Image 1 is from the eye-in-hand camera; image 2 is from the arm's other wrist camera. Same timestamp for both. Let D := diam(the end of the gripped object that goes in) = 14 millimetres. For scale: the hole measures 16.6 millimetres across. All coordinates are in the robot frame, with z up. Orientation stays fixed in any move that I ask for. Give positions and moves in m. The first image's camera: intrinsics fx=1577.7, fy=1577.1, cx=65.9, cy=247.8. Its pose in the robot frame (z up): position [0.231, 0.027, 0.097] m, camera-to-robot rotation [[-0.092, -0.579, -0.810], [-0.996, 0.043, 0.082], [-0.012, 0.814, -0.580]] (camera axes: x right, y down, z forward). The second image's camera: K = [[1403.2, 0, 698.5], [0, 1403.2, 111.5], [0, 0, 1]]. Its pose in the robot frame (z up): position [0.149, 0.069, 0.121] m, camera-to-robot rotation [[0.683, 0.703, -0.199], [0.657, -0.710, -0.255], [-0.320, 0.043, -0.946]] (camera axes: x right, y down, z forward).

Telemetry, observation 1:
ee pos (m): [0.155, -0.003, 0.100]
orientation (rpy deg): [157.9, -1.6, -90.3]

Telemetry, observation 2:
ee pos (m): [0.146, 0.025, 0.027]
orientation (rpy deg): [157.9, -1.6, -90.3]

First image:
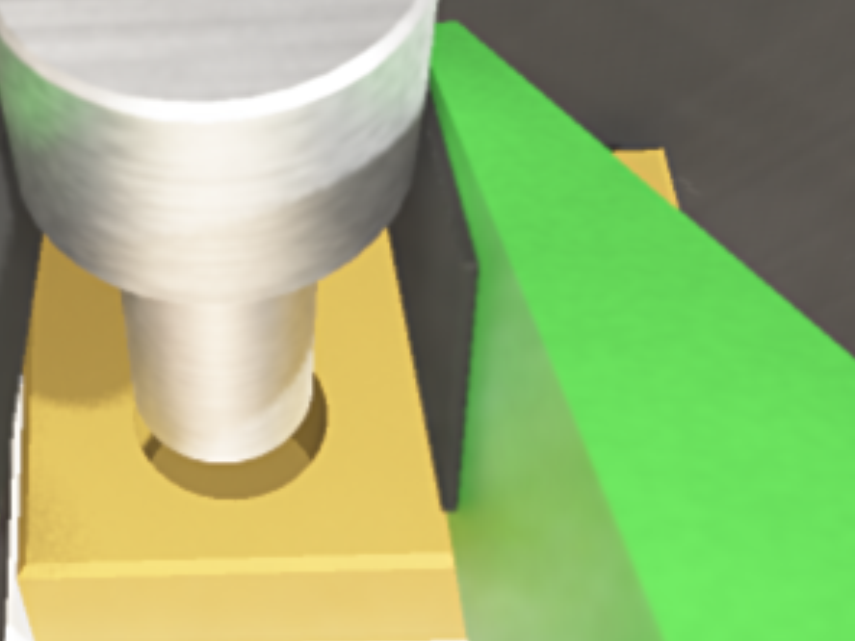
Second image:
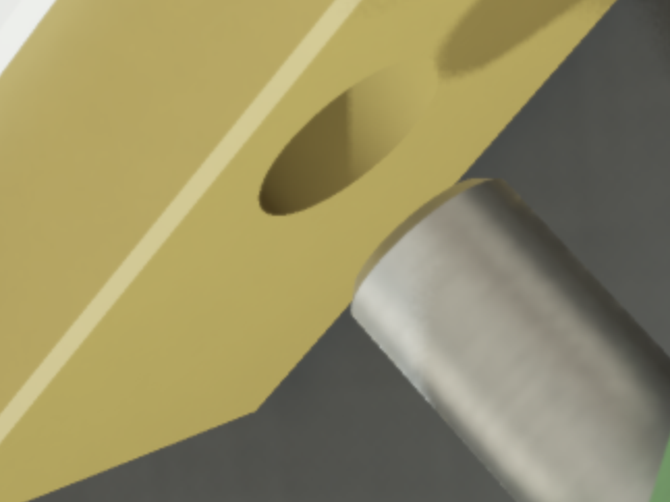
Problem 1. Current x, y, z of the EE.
[0.146, 0.025, 0.027]

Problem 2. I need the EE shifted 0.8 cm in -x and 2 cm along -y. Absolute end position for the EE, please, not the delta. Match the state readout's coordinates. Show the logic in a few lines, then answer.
Now at [0.146, 0.025, 0.027]
Move by [-0.008, -0.020, 0.000]
x: 0.146 - 0.008 = 0.138
y: 0.025 - 0.020 = 0.005
z: 0.027 + 0.000 = 0.027
Answer: [0.138, 0.005, 0.027]

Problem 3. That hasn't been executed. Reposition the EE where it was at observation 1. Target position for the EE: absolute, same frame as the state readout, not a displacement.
[0.155, -0.003, 0.100]
